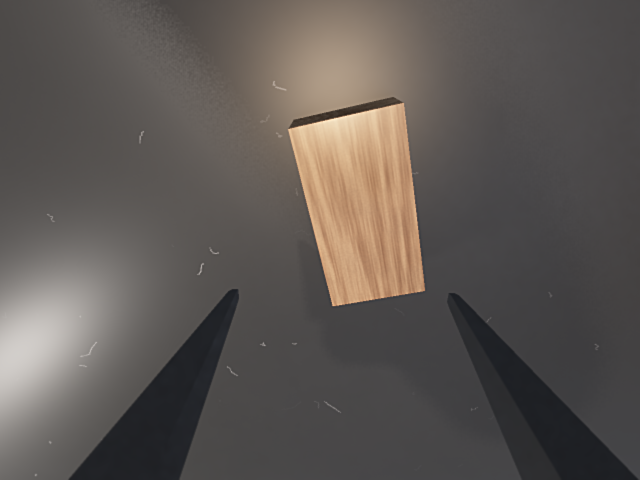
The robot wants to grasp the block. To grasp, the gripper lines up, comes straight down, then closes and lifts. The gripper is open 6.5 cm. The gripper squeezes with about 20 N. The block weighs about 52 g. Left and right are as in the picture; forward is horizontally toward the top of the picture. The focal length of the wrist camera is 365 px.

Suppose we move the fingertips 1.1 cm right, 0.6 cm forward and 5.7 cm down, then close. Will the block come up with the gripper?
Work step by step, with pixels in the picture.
Open fingertips: (290, 208) and (437, 210)
Their height above the table: 1.4 cm
Way in: clear.
The fingers overlap it by 1.0 cm from their tips.
Width at the pads: 4.5 cm
Once gripped, the pads press on it about 15° from head-on.
Weight: about 52 g
Center of mass: (361, 207), 0.1 cm horizontally from the middle of where it's gripped
The pads can hold that.
Answer: Yes

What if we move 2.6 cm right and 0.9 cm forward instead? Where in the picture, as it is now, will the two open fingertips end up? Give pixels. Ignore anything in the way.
(320, 269) and (539, 273)

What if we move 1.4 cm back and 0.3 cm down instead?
(244, 321) and (438, 325)

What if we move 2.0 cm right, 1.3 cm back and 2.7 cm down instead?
(306, 282) and (473, 285)

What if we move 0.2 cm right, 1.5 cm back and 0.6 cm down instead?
(253, 318) and (442, 322)
